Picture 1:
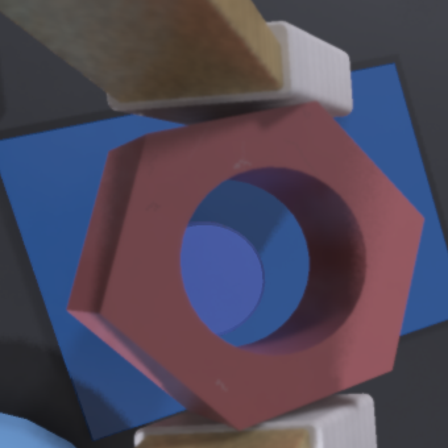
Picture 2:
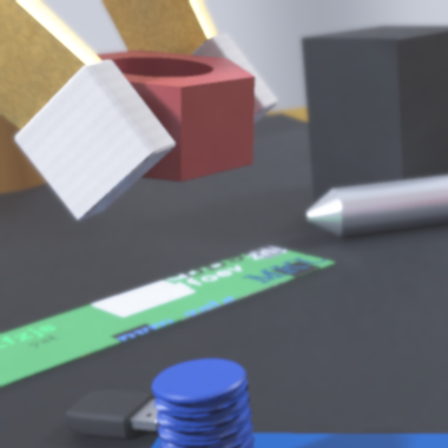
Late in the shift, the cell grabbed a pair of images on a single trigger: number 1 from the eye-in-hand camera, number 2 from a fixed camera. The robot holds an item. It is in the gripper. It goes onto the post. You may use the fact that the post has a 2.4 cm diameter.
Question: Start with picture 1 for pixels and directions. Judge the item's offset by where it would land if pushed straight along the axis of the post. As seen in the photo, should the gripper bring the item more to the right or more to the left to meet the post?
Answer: It should bring it more to the right.
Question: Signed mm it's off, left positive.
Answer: 5.0 mm
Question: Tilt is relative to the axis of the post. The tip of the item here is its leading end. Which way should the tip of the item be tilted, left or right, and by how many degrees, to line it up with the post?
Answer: Right, 8 degrees
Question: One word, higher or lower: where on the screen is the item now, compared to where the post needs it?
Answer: higher
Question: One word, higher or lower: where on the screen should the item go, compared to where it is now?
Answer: lower
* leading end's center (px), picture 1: (228, 263)
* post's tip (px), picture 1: (205, 279)
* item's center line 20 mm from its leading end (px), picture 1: (278, 261)
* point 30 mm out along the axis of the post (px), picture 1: (233, 279)
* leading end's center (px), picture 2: (159, 155)
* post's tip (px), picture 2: (199, 376)
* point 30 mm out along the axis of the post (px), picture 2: (184, 261)
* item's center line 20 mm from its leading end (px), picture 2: (158, 68)
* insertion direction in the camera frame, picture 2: [0.06, 0.94, 0.32]
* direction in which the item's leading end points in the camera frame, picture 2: [-0.08, 0.92, 0.38]
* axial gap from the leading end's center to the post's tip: 55.0 mm
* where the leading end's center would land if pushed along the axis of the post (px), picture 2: (187, 370)
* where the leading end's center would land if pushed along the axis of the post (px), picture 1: (178, 268)
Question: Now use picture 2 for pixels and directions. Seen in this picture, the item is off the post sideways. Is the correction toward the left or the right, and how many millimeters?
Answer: Toward the right, 2.7 mm
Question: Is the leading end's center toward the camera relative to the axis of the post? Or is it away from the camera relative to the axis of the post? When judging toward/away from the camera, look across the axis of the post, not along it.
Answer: away
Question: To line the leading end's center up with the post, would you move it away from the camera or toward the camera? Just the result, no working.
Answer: toward
